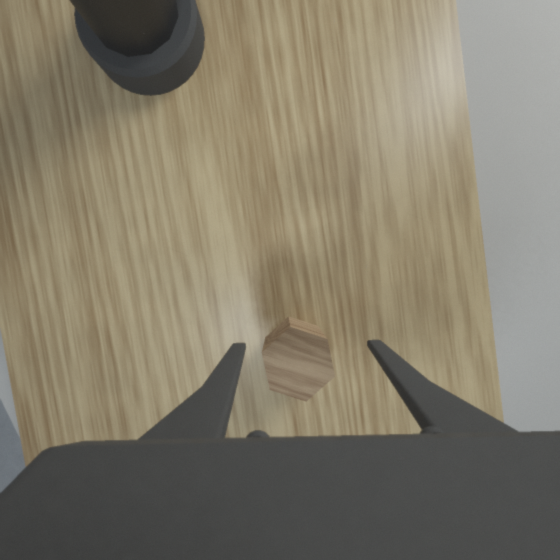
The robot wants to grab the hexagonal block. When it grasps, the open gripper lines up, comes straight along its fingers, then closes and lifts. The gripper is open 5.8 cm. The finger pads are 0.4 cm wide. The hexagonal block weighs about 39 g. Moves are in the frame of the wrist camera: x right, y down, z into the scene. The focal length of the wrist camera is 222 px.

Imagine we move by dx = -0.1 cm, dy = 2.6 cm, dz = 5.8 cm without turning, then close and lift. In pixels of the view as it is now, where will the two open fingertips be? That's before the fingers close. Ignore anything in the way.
(256, 357) and (334, 355)

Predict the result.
It's held firmly, and lifts cleanly.
